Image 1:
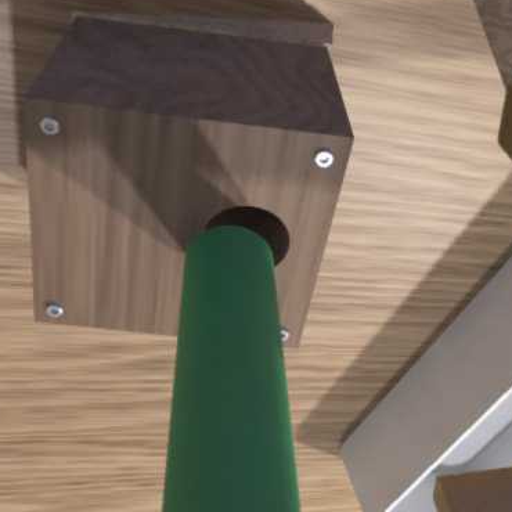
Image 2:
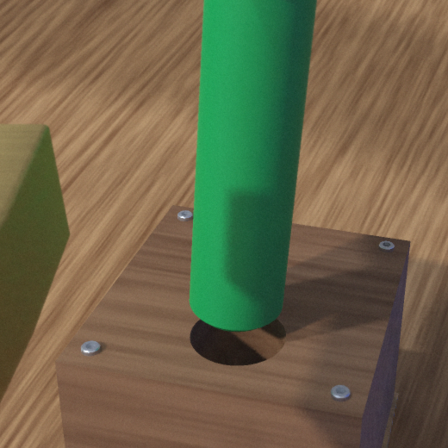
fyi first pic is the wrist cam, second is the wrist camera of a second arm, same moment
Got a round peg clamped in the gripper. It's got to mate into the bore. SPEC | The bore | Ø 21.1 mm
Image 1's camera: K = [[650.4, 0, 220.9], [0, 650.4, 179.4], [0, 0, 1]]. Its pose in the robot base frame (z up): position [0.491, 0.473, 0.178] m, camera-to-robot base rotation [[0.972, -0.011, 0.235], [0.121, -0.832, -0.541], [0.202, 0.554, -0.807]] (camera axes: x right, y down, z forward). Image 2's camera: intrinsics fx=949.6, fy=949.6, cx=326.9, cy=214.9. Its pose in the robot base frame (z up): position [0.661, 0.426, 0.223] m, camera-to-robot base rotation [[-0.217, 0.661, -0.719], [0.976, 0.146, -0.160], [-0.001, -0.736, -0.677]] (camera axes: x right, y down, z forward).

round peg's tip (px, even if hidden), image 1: (228, 258)
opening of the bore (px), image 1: (245, 242)
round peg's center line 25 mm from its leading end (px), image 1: (229, 331)
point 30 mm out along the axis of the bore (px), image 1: (246, 336)
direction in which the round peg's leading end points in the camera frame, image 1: [0.00, -0.48, 0.88]
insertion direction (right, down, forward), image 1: [0.03, -0.54, 0.84]
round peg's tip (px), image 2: (235, 308)
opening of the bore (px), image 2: (238, 335)
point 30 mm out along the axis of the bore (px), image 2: (238, 216)
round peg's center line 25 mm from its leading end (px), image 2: (243, 211)
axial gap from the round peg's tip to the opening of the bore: 4 mm
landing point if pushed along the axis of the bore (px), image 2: (235, 324)
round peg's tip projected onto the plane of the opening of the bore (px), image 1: (229, 246)
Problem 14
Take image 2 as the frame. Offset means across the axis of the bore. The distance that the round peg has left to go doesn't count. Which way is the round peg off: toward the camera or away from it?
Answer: Away from the camera, 4 mm.
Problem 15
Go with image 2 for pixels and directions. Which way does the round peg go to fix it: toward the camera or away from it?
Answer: Toward the camera, 4 mm.
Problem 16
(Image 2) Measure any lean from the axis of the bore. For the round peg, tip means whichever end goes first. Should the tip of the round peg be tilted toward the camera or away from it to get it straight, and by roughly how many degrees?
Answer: Toward the camera, 2°
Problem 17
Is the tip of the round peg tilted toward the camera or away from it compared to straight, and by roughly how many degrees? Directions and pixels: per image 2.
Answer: Away from the camera, 2°
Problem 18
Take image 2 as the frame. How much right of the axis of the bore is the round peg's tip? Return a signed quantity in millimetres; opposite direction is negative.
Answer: -1
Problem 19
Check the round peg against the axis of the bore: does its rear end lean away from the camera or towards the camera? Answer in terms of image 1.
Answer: towards
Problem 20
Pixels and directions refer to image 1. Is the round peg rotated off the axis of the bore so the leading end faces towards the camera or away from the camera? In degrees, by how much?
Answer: 4 degrees away
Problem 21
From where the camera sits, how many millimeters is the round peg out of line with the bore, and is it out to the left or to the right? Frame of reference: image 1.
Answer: 4 mm, to the left
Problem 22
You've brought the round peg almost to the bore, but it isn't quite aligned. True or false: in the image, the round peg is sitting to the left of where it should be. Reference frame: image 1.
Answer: True
